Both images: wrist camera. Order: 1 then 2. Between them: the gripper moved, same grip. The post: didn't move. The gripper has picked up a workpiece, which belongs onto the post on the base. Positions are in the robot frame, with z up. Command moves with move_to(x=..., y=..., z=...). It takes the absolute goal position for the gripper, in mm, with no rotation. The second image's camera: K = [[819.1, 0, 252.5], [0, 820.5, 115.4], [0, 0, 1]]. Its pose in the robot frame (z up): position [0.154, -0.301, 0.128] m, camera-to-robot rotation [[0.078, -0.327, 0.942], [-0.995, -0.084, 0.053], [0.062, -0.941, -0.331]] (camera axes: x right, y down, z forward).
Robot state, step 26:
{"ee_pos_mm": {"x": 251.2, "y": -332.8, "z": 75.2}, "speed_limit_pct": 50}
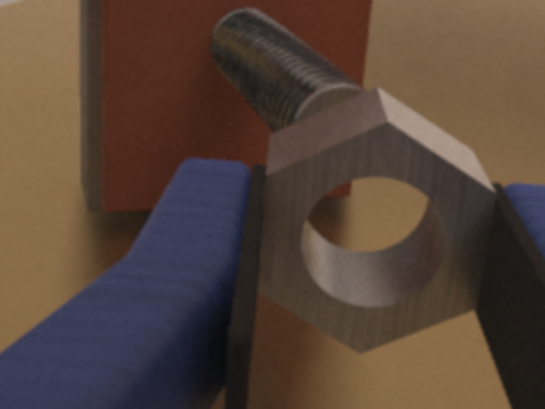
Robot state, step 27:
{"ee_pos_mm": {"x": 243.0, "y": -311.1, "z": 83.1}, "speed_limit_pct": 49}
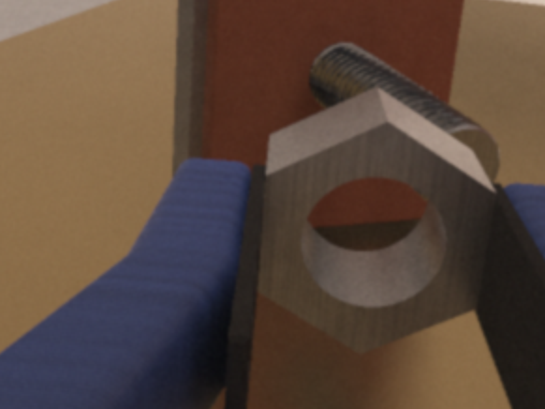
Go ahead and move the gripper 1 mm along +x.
move_to(x=244.0, y=-311.1, z=83.1)
